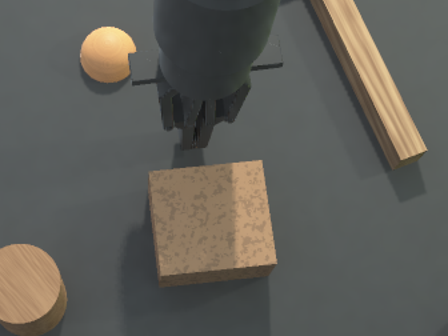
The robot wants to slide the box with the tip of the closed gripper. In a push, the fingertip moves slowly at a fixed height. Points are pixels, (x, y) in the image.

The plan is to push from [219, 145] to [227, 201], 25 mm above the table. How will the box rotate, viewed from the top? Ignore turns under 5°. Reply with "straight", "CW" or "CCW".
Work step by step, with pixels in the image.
In the image, it goes mostly down.
The center of mass is at [209, 224].
The push's line passes right of the center of mass.
Pushing down, right of the center of mass, turns it clockwise.
Answer: CW
